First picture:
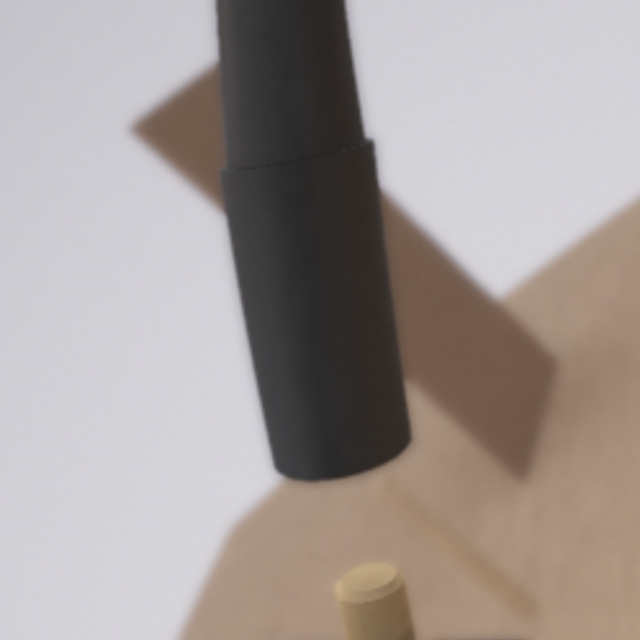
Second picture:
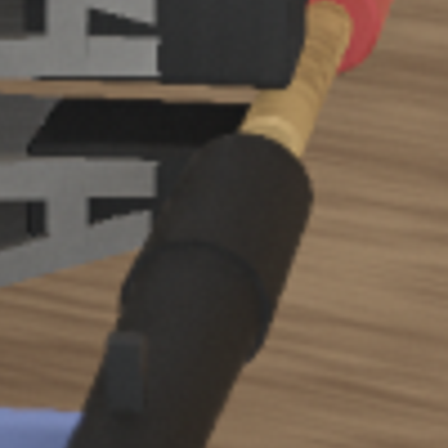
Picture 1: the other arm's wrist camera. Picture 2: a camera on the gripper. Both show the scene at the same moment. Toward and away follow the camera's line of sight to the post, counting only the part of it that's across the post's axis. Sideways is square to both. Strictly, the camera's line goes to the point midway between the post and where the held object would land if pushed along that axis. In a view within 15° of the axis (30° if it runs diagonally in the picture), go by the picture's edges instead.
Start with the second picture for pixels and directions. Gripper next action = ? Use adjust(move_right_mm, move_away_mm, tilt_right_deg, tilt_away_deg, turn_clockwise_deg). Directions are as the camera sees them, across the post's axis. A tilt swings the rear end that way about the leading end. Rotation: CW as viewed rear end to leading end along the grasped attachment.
adjust(0.0, 0.0, 0, 0, 0)
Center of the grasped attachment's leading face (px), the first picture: (343, 453)
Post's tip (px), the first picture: (367, 576)
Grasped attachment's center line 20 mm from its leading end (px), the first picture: (300, 181)
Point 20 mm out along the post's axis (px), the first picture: (321, 326)
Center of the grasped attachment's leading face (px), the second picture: (246, 194)
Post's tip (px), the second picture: (267, 149)
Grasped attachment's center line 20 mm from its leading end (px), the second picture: (199, 299)
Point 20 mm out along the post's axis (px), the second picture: (225, 241)
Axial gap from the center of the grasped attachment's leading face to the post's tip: 10.4 mm
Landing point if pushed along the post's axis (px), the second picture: (267, 149)
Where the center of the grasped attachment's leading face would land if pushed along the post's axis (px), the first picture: (367, 576)
